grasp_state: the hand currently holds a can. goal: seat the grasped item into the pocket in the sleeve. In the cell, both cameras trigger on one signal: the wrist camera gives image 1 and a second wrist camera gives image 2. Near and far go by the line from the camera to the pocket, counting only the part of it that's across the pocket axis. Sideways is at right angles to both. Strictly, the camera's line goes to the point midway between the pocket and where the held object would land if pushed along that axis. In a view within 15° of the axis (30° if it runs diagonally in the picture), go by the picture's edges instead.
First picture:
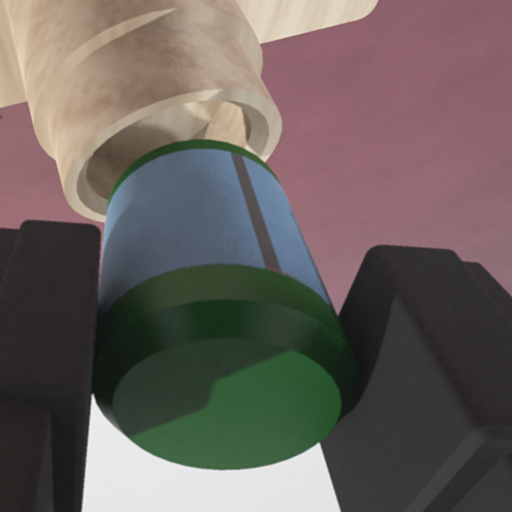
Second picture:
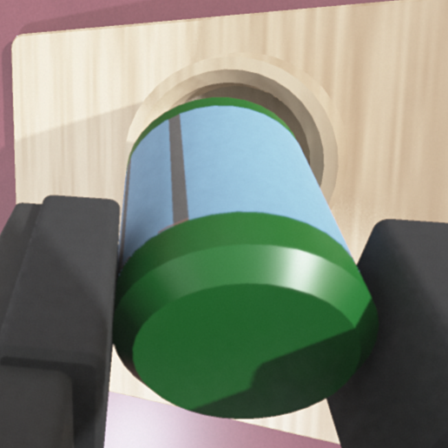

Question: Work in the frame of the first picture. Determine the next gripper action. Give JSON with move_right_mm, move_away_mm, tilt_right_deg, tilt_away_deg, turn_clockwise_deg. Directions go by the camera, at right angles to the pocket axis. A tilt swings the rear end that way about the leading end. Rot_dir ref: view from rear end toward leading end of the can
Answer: {"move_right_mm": -0.6, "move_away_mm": -0.2, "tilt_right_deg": 7, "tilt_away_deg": 31, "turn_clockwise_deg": 0}
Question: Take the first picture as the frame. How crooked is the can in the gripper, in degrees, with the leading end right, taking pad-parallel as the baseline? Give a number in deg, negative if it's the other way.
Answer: 0
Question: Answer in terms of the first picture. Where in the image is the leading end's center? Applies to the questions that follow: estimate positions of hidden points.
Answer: (192, 208)
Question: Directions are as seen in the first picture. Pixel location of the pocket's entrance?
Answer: (172, 168)
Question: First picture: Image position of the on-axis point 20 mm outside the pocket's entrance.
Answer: (224, 304)
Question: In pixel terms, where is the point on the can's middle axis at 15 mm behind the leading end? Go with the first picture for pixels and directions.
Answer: (203, 288)
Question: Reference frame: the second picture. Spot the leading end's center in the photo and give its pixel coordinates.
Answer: (210, 167)
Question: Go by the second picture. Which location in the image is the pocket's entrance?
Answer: (222, 163)
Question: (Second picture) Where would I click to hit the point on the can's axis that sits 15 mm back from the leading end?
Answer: (222, 242)
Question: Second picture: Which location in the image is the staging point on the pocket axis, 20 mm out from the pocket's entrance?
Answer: (193, 179)
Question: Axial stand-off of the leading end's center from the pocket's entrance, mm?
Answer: 6.7 mm
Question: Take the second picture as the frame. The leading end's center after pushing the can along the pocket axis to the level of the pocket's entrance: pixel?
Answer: (218, 163)
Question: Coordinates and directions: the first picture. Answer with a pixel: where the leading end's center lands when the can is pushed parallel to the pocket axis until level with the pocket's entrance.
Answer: (176, 167)
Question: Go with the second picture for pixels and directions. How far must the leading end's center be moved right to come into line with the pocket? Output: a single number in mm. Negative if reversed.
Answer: 0.6
